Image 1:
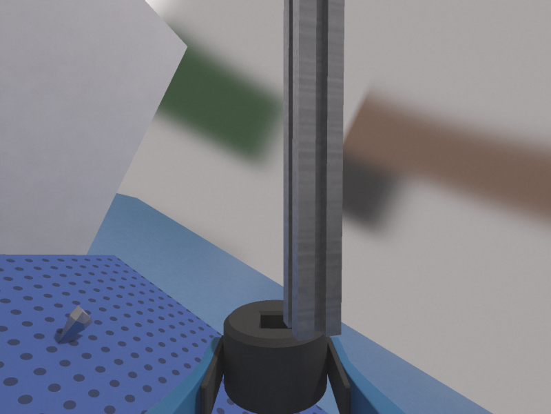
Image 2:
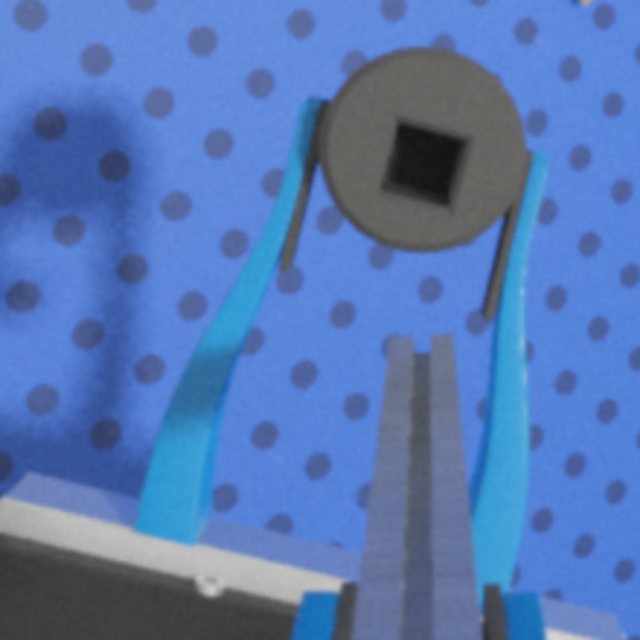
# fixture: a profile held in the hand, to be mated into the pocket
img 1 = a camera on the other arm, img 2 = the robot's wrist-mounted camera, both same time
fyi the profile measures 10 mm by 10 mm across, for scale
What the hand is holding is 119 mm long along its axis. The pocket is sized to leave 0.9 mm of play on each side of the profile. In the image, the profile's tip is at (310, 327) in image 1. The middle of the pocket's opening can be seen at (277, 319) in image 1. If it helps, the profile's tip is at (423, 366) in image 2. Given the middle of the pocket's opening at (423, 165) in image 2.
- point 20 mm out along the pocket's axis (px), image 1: (277, 259)
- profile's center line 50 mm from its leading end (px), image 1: (311, 105)
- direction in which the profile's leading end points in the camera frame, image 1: [0.00, 1.00, 0.05]
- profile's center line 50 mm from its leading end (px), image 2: (421, 472)
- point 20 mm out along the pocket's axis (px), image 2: (422, 177)
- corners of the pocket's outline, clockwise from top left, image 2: (397, 121), (467, 140), (448, 209), (379, 190)
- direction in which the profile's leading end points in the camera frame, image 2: [-0.01, -0.03, 1.00]
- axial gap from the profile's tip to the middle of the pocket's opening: 11 mm
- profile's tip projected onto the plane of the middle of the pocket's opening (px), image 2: (423, 350)
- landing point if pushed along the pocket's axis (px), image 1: (310, 373)
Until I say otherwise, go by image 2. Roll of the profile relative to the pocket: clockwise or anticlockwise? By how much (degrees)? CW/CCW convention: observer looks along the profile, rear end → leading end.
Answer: anticlockwise, 17°
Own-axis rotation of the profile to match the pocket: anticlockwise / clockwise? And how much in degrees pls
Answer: clockwise, 17°
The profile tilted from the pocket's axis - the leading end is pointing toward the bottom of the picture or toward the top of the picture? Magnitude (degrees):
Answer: 0°
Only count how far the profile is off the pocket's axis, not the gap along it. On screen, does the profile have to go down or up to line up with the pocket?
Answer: Up
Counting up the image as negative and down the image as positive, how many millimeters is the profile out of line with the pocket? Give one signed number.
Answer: +31 mm
